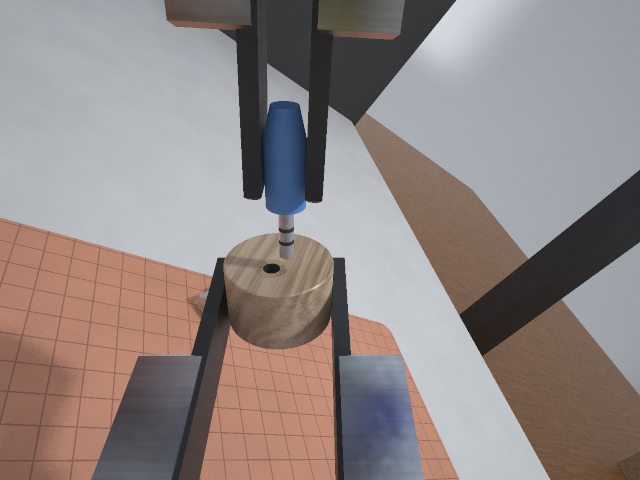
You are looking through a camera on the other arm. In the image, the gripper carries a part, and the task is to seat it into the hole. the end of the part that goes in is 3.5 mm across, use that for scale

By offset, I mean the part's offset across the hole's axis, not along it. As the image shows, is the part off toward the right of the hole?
Yes
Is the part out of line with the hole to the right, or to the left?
right
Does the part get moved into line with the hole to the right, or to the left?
left
